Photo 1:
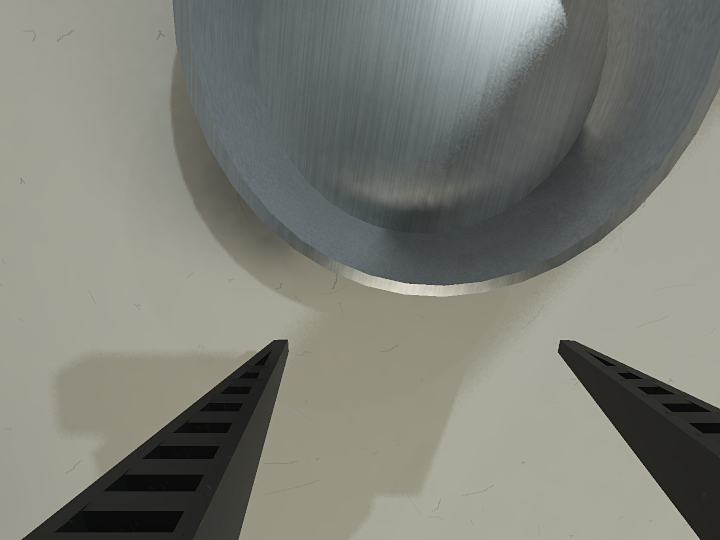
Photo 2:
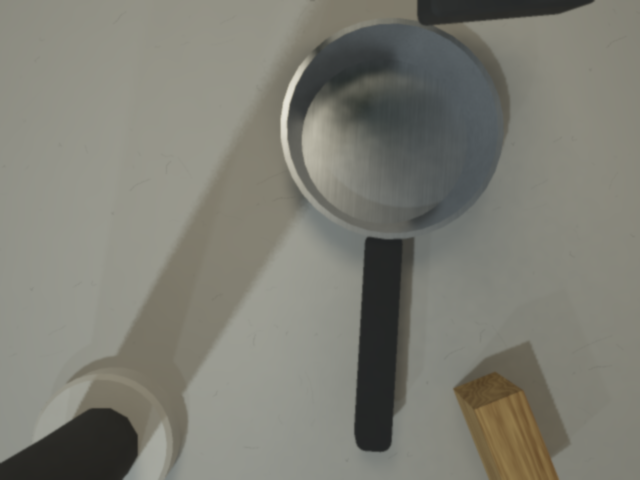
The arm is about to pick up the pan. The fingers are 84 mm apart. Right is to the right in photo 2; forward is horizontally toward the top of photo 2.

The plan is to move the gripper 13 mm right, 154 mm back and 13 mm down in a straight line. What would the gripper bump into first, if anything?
The pan
